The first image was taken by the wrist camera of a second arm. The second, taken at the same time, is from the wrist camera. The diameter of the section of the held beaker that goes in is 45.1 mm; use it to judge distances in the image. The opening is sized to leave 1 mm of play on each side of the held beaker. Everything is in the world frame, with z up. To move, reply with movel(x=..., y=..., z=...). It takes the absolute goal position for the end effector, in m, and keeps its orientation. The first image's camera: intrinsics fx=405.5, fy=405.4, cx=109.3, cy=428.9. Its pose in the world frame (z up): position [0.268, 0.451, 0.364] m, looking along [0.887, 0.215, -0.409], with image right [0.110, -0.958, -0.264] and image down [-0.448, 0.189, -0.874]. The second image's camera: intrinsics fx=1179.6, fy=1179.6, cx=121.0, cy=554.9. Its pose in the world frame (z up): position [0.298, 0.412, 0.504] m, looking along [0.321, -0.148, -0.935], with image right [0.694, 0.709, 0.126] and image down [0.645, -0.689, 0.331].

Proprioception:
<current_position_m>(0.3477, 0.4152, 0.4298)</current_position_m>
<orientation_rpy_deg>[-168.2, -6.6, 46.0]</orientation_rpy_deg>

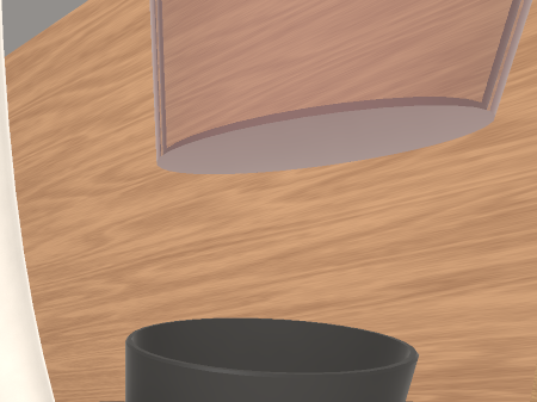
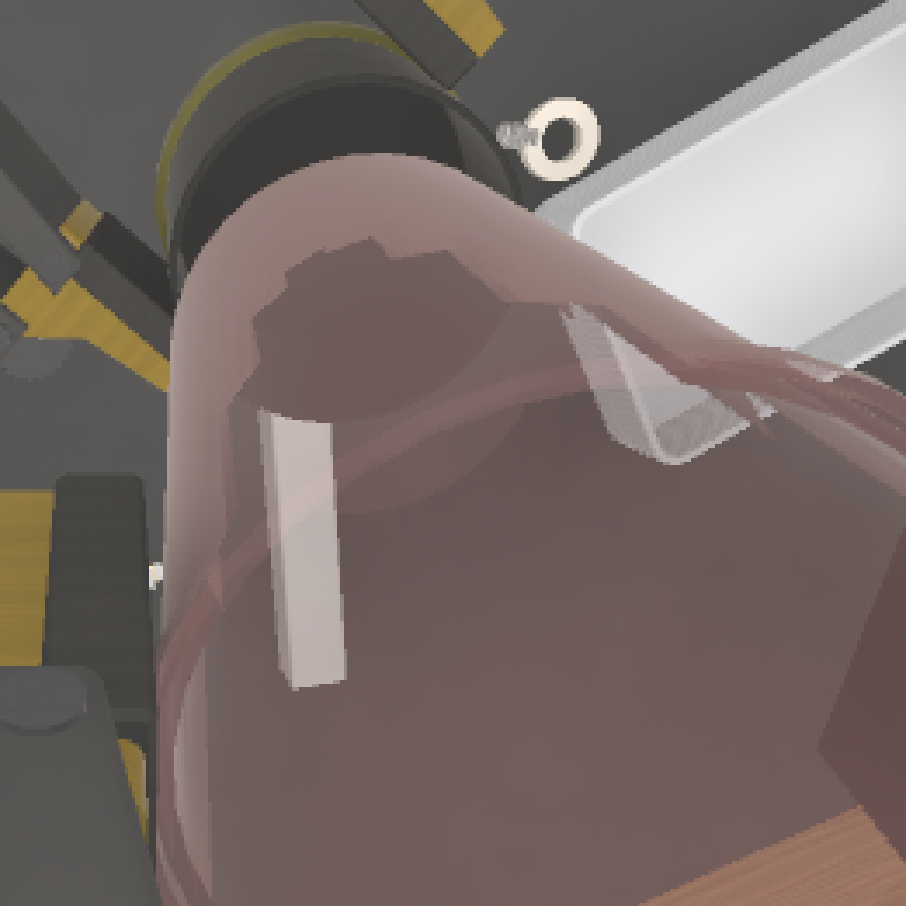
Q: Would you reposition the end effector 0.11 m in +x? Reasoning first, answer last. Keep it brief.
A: Now at (0.3477, 0.4152, 0.4298)
Move by (0.1100, 0.0000, 0.0000)
x: 0.3477 + 0.1100 = 0.4577
y: 0.4152 + 0.0000 = 0.4152
z: 0.4298 + 0.0000 = 0.4298
Answer: movel(x=0.4577, y=0.4152, z=0.4298)

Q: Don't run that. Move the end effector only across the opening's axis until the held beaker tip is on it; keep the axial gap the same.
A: movel(x=0.3484, y=0.4179, z=0.4304)
